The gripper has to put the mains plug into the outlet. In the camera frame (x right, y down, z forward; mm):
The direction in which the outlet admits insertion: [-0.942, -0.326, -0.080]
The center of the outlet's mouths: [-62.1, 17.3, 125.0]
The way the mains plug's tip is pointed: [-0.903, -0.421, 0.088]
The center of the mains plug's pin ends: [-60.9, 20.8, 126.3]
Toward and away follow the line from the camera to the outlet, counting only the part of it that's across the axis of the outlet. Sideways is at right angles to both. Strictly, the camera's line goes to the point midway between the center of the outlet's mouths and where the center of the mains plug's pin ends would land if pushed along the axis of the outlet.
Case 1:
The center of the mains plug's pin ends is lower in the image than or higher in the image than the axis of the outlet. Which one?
lower
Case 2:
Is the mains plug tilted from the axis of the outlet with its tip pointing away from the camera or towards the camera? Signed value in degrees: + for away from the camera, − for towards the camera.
8
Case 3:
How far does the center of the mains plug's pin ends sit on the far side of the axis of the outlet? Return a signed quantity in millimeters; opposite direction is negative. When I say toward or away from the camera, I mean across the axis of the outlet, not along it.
1.9
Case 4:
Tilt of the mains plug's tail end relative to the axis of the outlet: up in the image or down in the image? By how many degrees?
down, 8 degrees
